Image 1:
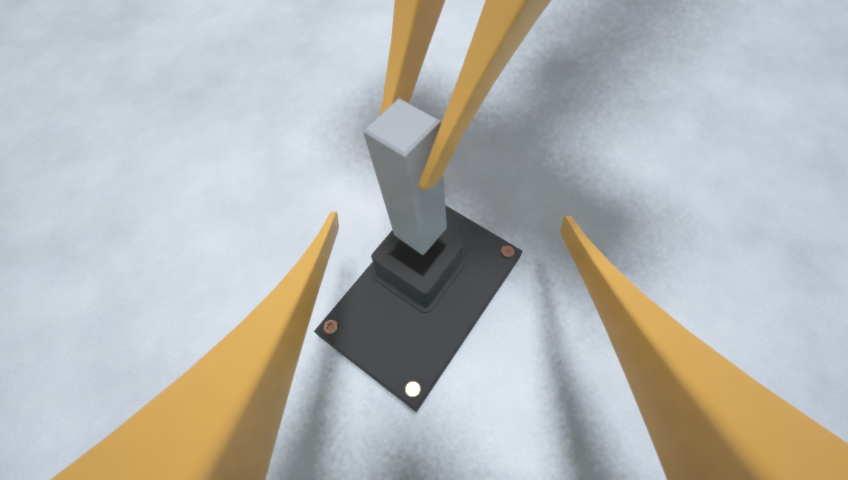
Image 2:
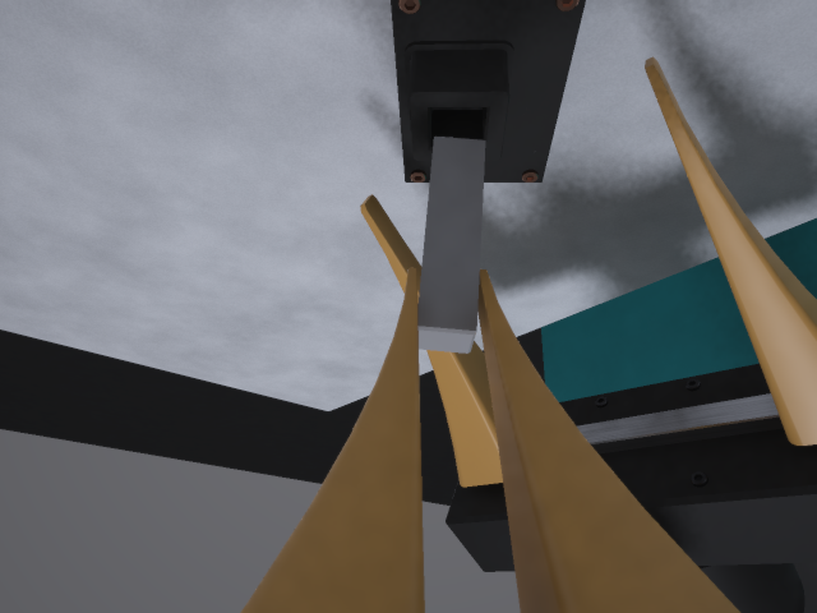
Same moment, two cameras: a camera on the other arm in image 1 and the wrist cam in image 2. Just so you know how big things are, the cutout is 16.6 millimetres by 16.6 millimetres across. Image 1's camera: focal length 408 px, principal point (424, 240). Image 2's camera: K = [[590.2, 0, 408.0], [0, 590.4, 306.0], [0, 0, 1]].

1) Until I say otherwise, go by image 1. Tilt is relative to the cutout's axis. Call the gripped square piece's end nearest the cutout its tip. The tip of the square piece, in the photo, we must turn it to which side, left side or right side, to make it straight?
left
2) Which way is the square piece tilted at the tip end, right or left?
Right
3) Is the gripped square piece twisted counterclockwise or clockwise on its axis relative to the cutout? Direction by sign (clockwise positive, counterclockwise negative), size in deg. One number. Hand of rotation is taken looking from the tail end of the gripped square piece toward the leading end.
3
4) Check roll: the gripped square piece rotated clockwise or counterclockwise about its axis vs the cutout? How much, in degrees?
Clockwise, 3 degrees
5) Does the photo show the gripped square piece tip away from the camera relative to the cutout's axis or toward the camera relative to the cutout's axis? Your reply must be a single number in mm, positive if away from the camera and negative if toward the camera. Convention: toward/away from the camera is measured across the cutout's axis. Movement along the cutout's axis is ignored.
1.7
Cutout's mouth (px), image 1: (418, 249)
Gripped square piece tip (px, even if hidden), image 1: (420, 232)
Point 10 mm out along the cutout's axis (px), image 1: (417, 237)
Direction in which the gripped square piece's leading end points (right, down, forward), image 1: [0.08, 0.46, 0.89]
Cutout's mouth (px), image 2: (457, 129)
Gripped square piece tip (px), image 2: (457, 153)
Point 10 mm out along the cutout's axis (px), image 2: (457, 155)
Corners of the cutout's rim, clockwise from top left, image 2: (430, 109), (487, 109), (483, 148), (430, 148)
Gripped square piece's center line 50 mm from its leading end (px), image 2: (446, 308)
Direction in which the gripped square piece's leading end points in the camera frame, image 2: [0.09, -0.90, 0.42]
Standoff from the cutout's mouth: 11.2 mm
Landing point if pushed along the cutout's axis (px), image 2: (457, 124)
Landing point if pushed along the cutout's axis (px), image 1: (420, 245)
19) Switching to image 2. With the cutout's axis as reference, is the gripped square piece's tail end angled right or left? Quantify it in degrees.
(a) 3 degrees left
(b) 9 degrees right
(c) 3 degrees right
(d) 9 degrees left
a
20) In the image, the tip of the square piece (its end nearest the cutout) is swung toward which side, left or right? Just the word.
right
